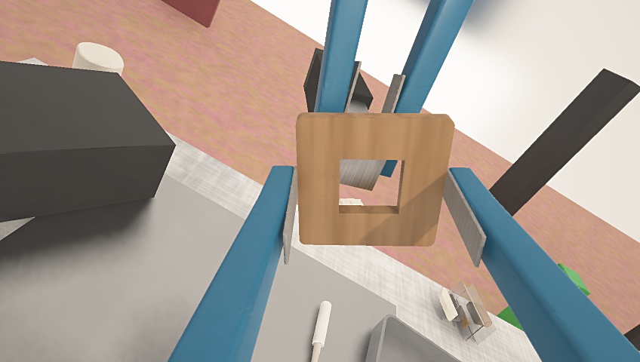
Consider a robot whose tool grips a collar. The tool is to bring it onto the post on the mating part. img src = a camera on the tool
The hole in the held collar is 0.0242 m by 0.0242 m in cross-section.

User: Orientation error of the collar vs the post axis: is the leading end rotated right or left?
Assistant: right
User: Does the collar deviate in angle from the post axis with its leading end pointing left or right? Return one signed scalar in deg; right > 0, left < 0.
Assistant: 5
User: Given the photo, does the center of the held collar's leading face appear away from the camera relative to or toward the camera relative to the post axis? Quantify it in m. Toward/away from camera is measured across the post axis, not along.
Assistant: away, 0.0027 m
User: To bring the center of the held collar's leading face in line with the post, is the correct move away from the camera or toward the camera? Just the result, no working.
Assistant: toward
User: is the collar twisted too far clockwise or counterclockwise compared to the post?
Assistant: counterclockwise
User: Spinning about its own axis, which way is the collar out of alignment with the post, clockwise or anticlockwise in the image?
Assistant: It's out anticlockwise.
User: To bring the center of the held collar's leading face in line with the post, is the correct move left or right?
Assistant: left
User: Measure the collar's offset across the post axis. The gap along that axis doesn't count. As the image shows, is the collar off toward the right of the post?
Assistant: Yes
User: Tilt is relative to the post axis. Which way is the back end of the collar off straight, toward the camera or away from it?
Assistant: Toward the camera, by 6°.
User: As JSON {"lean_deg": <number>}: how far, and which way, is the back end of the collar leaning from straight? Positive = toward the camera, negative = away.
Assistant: {"lean_deg": 6}
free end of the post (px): (359, 168)
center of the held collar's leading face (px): (369, 180)
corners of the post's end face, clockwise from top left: (346, 143), (389, 154), (371, 191), (331, 181)
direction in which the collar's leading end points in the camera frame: [0.02, -0.49, 0.87]
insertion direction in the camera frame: [-0.09, -0.54, 0.83]
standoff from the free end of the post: 0.0062 m
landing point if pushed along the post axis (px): (366, 171)
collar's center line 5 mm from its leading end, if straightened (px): (371, 187)
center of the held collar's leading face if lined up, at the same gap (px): (362, 176)
